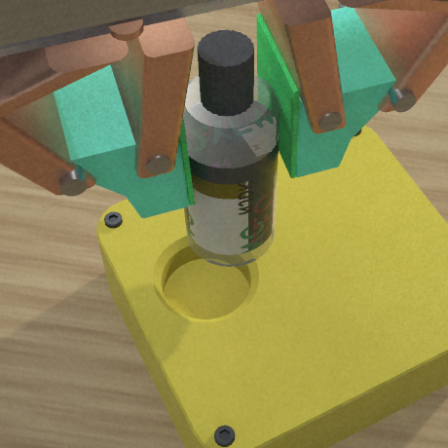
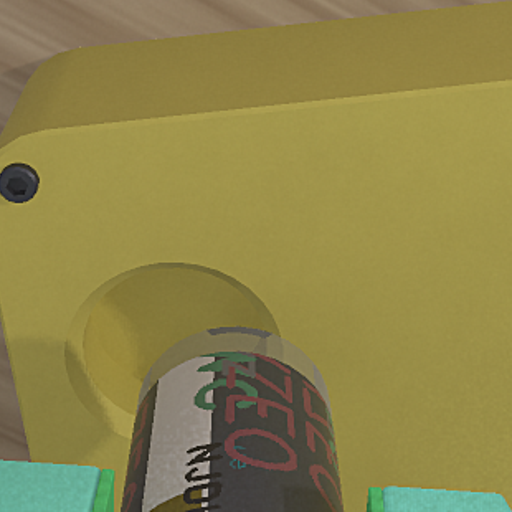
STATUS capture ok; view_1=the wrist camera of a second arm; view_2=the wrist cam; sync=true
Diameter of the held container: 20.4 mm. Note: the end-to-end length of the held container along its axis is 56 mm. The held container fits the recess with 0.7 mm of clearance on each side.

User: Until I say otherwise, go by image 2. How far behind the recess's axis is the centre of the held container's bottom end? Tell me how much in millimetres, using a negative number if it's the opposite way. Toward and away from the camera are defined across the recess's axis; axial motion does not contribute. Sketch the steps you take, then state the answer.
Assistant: Image 2: leading end at (234, 400), recess at (174, 357)
Image 1: leading end at (230, 236), recess at (206, 275)
Let g be the gap along the axis, d the offset away from image 2's camera, and s the offset to the right in image 2
s ≈ 6.9 mm
In image 2 it looks 3.8 mm out along the axis: 0.59 g + 0.81 d - 0.04 s = 3.8
In image 1 it looks 9.1 mm out along the axis: 0.53 g - 0.83 d + 0.2 s = 9.1
Solving: g = 10.5 mm, d = -2.6 mm
=> -2.6
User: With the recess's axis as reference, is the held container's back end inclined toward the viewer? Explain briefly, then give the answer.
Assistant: If it were straight, the held container would be seen about 38° from end-on
It's seen about 35° from end-on
Its back end leans 38 - 35 = 3° toward the viewer, so its leading end points away from the viewer
=> yes
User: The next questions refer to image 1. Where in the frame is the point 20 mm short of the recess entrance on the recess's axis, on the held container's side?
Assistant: (204, 228)
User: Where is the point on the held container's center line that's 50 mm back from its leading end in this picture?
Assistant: (226, 72)
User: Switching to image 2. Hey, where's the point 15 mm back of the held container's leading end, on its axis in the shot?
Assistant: (232, 497)
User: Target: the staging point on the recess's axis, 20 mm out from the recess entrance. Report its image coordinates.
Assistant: (162, 481)
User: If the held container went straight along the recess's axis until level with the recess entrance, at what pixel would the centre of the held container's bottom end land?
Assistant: (234, 341)
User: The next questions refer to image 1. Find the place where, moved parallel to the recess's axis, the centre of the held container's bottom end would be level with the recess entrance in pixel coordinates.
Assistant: (230, 260)
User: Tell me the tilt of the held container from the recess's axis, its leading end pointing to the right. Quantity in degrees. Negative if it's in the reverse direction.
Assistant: 1
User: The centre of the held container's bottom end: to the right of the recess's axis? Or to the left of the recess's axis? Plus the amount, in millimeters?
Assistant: right, 6.0 mm
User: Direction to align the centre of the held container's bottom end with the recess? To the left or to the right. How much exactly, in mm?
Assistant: left, 6.0 mm
